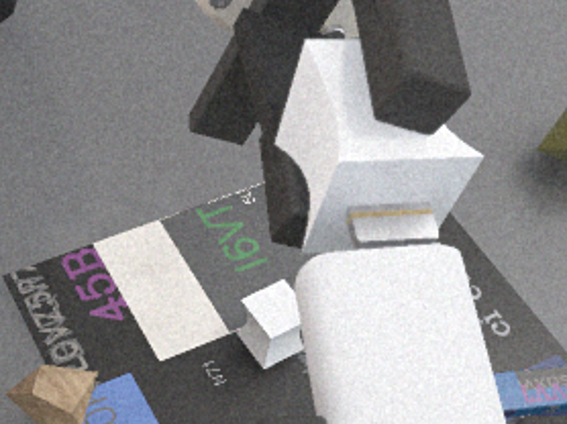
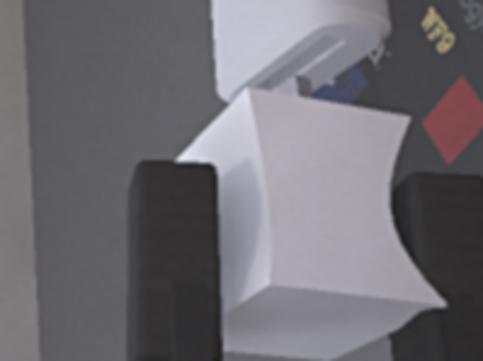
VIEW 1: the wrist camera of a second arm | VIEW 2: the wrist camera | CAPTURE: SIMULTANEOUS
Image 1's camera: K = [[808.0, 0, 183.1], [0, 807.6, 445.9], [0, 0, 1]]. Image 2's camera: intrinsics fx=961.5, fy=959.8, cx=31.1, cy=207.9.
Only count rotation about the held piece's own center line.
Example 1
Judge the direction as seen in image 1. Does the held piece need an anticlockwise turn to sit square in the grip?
no
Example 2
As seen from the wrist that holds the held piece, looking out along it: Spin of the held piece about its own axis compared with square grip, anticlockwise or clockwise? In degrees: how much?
clockwise, 16°
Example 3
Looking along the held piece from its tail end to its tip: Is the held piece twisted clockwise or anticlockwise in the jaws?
clockwise
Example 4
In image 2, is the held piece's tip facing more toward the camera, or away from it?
away
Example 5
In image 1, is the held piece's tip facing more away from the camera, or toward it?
toward
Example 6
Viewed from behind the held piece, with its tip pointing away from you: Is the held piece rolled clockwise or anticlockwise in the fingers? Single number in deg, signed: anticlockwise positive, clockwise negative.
-16
